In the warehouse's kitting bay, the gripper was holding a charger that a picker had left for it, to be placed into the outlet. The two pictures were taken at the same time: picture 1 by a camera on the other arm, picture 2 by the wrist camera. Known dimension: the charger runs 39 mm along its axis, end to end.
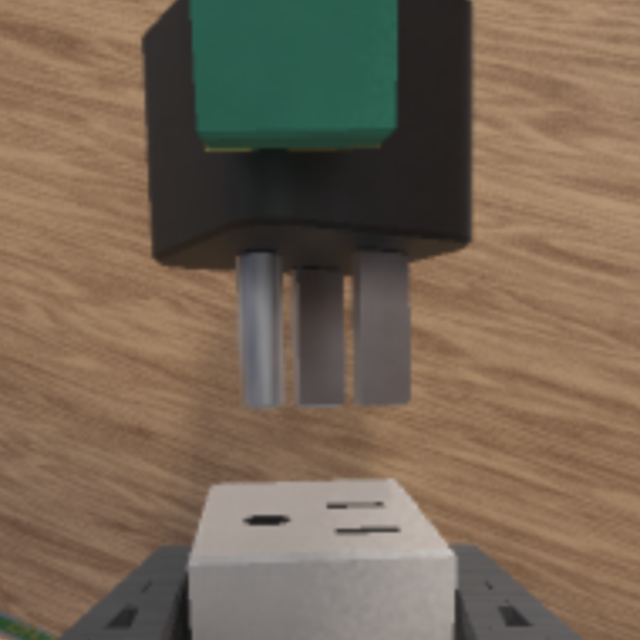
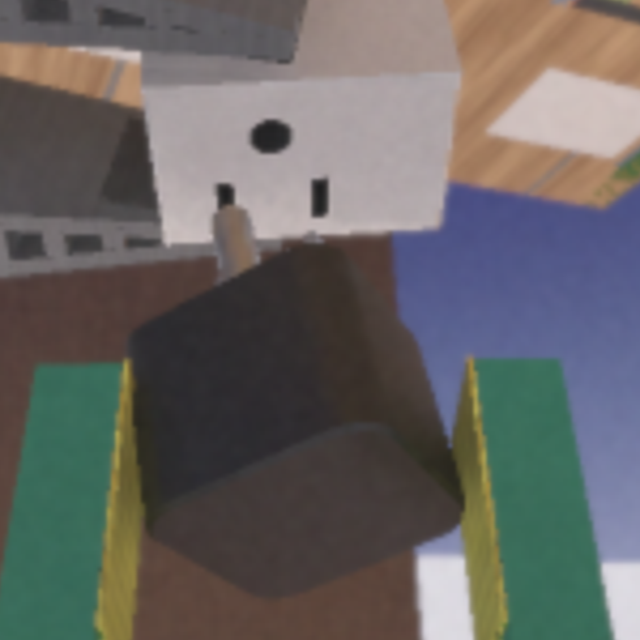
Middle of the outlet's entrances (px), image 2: [272, 172]
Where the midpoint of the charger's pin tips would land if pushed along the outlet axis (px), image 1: [312, 524]
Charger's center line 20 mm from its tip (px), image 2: [282, 374]
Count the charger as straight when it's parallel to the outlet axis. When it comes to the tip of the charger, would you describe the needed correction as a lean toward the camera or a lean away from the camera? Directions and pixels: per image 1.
Away
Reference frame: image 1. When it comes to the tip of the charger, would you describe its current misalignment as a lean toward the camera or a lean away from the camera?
Toward
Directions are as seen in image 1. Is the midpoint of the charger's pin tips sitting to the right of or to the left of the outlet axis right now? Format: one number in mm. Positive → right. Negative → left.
-1
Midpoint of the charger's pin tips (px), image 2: [254, 244]
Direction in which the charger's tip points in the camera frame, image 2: [-0.18, -0.80, 0.57]
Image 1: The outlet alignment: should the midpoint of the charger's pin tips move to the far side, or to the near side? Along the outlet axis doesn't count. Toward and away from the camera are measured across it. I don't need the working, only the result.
Far side
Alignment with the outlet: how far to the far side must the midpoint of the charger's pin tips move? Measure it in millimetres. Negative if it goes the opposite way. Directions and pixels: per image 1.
3
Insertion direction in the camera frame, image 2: [-0.07, -0.81, 0.58]
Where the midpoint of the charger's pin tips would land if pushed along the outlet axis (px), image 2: [249, 169]
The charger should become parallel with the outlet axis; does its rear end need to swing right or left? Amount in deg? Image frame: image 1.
0°
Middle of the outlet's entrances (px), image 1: [317, 518]
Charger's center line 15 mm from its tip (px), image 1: [307, 265]
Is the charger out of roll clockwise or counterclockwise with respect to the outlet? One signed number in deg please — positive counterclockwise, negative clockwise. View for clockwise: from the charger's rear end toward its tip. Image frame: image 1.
28
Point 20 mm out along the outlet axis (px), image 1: [314, 343]
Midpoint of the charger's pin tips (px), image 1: [310, 407]
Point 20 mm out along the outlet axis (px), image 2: [282, 288]
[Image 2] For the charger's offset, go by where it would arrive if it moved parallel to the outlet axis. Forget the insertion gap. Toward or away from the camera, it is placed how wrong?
Too much toward the camera
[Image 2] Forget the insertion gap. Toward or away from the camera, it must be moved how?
Away from the camera
